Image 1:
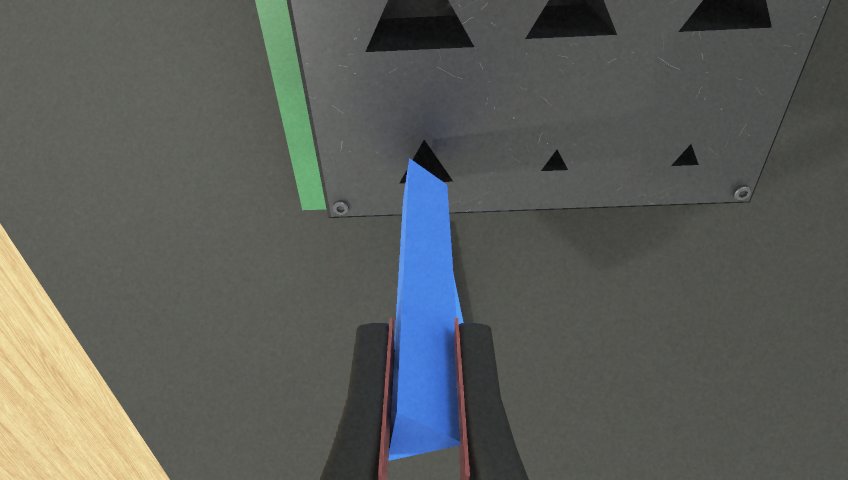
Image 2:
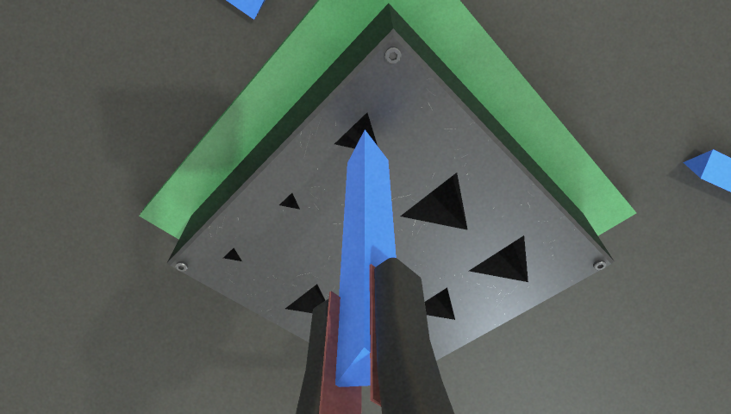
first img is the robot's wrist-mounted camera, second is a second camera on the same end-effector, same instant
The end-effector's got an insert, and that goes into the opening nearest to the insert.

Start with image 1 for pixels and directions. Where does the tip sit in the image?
[419, 181]

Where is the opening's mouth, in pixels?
[425, 168]

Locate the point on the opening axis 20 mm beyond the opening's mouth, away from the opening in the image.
[425, 202]

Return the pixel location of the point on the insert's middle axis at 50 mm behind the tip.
[418, 294]

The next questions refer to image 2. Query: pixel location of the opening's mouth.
[360, 137]

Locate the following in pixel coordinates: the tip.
[366, 151]

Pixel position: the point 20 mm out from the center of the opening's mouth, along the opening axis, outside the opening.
[359, 165]

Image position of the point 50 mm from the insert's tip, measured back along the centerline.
[367, 247]

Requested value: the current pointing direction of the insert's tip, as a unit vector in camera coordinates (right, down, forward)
[0.00, -0.60, 0.80]

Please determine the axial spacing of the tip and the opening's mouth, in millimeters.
10.5 mm

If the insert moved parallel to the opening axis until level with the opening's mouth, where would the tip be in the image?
[366, 137]

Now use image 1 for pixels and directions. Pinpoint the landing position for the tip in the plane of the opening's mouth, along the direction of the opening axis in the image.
[420, 164]

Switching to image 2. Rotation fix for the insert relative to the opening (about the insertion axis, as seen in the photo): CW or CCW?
CW

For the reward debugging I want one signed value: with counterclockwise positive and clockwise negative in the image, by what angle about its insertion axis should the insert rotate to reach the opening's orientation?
-18.9°

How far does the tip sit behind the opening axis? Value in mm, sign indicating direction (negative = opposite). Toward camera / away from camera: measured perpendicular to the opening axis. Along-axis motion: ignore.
-0.1

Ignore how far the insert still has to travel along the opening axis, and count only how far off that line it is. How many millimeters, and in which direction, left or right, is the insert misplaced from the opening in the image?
2.3 mm, right

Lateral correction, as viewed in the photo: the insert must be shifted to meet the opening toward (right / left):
Left
